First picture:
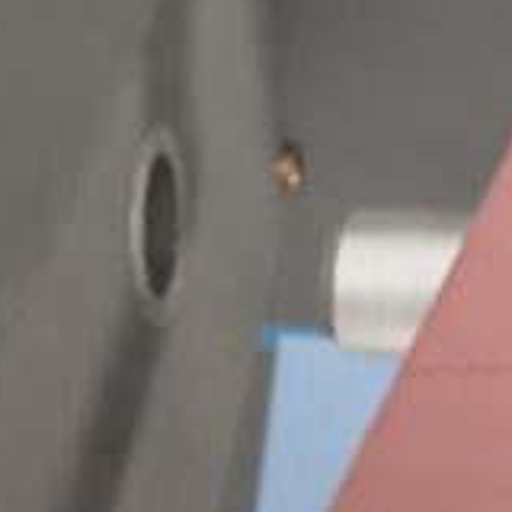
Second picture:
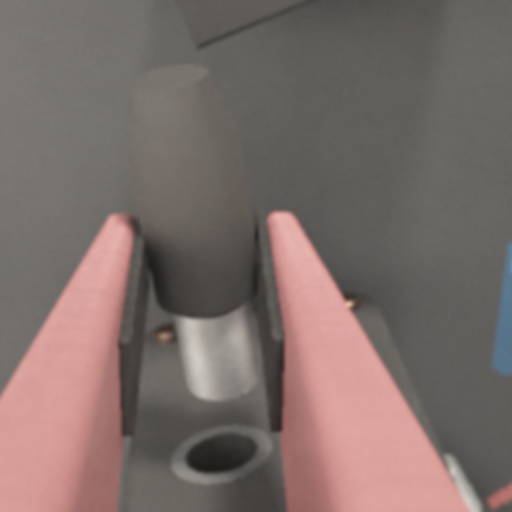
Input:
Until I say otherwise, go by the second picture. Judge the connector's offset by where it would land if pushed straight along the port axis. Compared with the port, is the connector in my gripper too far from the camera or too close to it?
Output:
It's too close to the camera.

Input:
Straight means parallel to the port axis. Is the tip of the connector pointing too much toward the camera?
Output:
No

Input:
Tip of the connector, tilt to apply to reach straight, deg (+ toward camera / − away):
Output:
9°

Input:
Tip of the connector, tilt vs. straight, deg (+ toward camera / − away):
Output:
-9°

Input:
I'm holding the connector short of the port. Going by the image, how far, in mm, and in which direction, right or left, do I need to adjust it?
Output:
2.1 mm, left

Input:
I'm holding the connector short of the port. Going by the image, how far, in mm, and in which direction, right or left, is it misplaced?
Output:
2.1 mm, right
